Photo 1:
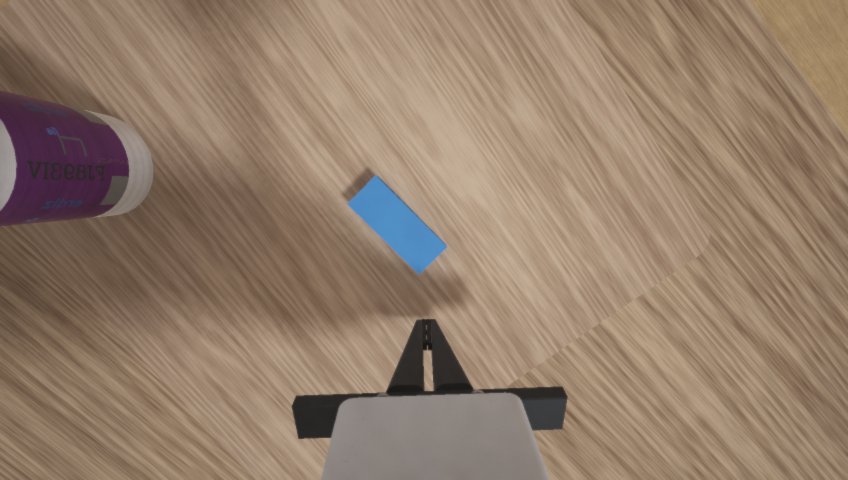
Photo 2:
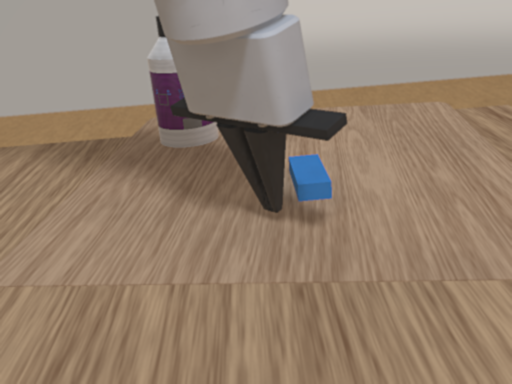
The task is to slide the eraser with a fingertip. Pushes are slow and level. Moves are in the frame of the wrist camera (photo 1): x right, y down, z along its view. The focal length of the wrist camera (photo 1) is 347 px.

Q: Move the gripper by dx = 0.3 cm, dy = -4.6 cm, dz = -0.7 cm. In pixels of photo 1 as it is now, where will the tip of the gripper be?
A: [431, 235]

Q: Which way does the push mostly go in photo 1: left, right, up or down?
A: up

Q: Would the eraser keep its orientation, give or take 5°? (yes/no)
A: no
